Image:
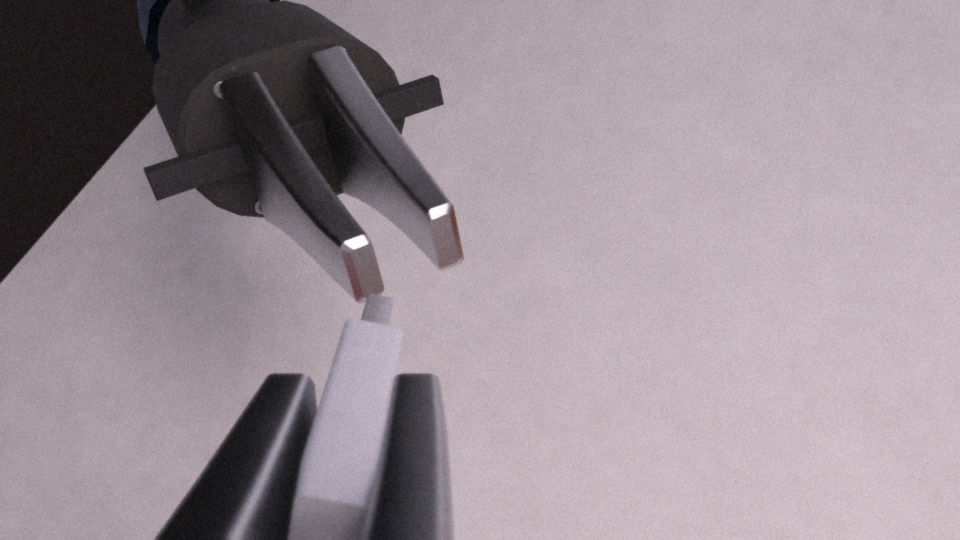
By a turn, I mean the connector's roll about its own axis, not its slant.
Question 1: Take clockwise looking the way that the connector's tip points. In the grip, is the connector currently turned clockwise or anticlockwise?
Clockwise
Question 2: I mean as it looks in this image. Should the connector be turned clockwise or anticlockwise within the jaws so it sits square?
Anticlockwise
